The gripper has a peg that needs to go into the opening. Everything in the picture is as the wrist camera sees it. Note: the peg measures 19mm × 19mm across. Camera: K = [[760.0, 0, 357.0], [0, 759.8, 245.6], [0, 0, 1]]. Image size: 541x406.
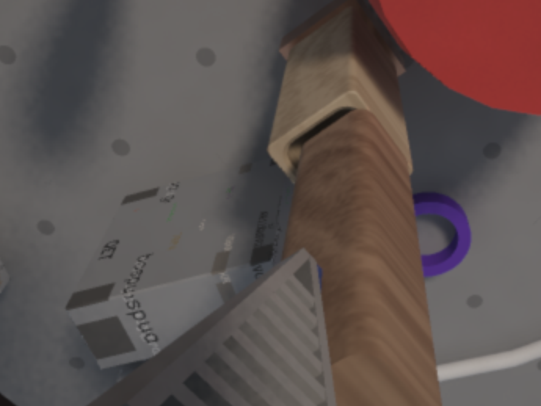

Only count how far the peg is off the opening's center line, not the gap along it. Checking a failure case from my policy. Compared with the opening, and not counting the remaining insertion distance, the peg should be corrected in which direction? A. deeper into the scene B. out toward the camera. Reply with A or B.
A
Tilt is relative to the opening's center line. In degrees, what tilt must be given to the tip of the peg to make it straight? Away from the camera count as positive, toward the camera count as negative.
-2°
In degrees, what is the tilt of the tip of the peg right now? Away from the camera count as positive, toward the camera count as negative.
+2°
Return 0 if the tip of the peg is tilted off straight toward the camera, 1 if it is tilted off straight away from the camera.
1
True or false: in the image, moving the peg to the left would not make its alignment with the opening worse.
True
